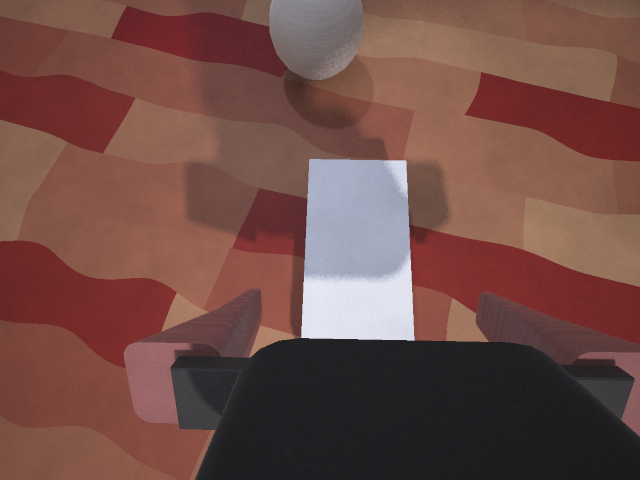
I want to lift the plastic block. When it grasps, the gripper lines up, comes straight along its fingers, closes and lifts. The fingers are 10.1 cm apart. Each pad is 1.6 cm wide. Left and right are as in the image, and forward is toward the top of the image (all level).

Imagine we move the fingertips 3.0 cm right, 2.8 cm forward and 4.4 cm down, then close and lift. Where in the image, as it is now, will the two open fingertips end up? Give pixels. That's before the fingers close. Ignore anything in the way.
[325, 263] and [485, 265]

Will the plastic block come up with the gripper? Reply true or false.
false

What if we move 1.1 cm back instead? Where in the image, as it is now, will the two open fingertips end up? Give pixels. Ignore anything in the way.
[260, 328] and [480, 333]

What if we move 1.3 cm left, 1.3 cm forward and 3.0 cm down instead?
[251, 284] and [426, 286]
